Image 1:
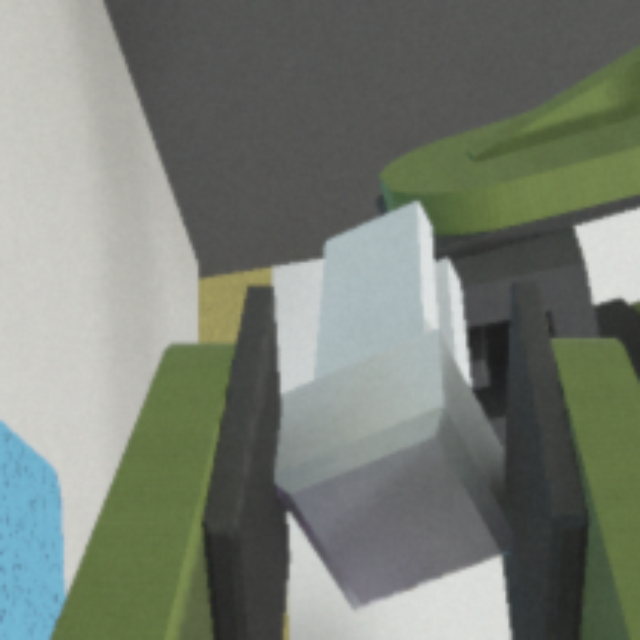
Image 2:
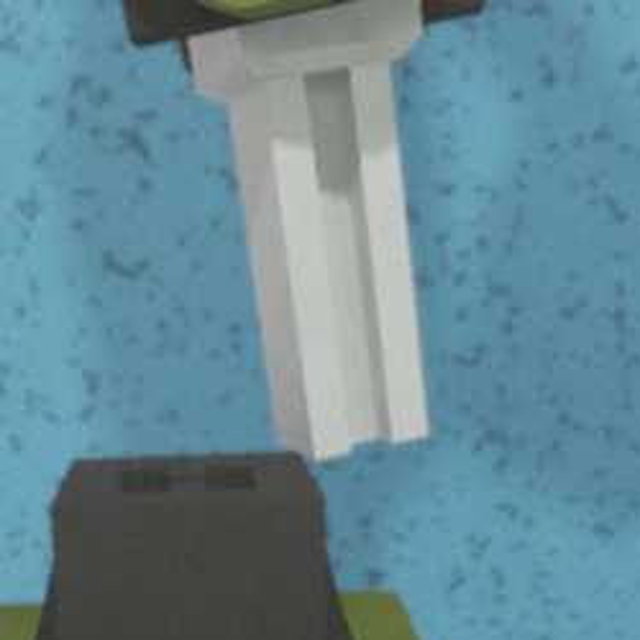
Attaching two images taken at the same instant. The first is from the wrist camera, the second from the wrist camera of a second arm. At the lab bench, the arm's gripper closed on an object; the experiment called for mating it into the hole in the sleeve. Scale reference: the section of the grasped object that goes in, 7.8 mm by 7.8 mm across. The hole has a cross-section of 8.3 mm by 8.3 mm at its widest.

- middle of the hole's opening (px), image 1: (507, 370)
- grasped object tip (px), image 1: (393, 262)
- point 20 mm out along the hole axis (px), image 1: (522, 490)
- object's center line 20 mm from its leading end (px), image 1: (395, 401)
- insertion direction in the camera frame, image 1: [0.03, -0.38, 0.93]
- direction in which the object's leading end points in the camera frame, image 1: [-0.01, -0.49, 0.87]
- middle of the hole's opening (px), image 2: (186, 476)
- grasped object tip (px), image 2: (350, 439)
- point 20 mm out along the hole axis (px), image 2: (173, 126)
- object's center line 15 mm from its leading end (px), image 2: (320, 206)
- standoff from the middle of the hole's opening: 0.8 mm
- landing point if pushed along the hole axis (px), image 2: (350, 451)
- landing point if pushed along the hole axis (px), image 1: (393, 259)
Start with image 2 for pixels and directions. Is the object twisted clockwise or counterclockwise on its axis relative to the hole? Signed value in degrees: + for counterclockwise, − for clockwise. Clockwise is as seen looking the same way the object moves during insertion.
+12.9
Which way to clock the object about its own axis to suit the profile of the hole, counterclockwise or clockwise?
clockwise
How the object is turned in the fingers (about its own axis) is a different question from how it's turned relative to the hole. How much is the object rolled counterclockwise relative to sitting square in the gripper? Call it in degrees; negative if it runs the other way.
+25.2
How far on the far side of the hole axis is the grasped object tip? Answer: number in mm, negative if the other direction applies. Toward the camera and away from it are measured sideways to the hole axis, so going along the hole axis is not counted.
+7.7
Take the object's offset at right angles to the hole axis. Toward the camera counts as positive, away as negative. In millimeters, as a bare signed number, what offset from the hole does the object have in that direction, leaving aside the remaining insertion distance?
-7.7
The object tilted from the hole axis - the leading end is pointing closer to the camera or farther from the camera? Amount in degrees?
0.8 degrees farther
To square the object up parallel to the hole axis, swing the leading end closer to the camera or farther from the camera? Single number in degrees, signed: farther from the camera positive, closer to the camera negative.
-0.8
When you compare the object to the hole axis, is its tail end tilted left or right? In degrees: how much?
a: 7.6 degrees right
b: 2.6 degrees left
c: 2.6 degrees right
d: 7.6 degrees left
d
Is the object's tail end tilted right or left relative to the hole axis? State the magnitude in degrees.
7.6 degrees left
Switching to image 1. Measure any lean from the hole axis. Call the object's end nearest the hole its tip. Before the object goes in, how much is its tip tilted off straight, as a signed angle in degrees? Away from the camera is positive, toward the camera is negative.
-7.5°
